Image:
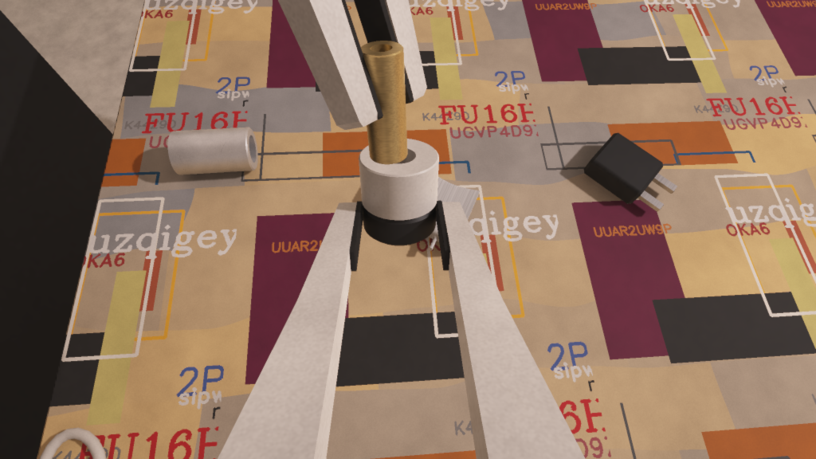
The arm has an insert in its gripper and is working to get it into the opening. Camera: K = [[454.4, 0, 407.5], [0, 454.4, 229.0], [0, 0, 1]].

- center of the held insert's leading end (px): (388, 154)
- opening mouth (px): (398, 155)
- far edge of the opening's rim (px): (398, 147)
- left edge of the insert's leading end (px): (369, 154)
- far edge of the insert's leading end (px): (388, 144)
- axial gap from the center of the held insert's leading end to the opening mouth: 12.9 mm
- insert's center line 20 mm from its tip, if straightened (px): (386, 66)
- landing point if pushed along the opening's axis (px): (389, 200)
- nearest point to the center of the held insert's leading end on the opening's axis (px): (398, 113)
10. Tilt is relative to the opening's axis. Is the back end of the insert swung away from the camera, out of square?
No
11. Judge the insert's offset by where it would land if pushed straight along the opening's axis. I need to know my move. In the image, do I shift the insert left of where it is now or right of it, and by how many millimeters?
Right of it, 2.6 mm
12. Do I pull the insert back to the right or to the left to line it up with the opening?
right
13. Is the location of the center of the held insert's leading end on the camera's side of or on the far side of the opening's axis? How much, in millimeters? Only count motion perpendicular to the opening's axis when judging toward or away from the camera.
camera's side, 23.6 mm
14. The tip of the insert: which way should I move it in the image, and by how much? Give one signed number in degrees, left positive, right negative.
2.0°
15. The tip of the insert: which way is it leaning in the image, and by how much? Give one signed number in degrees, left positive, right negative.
-2.0°
